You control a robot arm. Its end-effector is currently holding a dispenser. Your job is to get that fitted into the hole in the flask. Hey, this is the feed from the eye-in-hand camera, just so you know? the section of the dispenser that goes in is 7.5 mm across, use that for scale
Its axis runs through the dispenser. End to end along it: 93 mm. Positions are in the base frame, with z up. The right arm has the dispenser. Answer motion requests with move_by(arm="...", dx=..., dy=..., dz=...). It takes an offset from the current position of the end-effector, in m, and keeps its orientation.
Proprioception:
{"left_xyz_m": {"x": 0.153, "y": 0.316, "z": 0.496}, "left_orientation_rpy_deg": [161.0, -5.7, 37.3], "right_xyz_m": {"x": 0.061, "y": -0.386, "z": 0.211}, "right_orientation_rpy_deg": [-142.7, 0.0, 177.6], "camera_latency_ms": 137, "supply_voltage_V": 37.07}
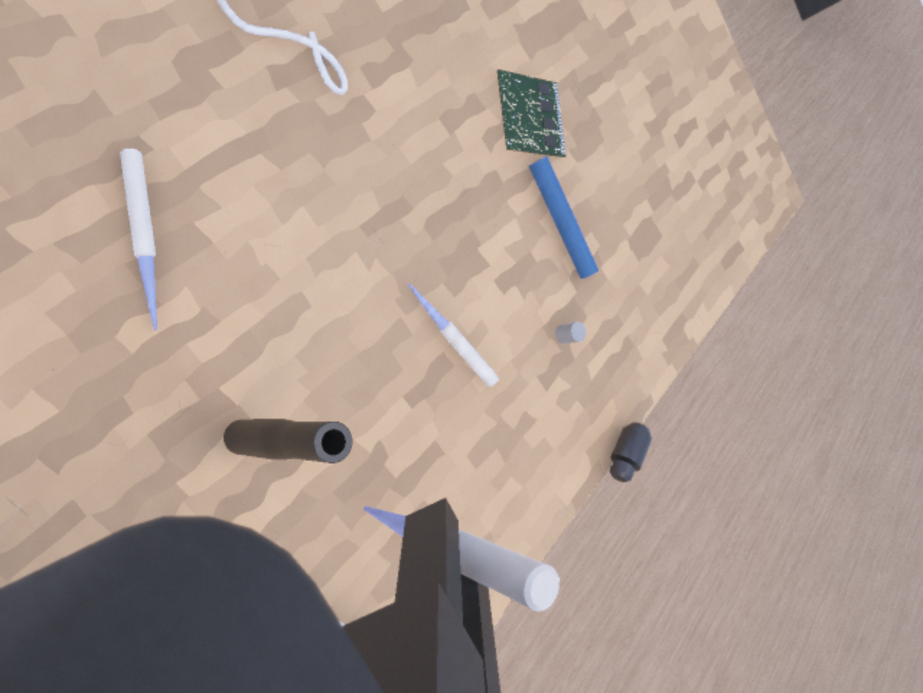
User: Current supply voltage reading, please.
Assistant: 37.07 V

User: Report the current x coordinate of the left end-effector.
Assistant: 0.153 m

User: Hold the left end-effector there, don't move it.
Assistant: move_by(arm="left", dx=0.000, dy=0.000, dz=0.000)
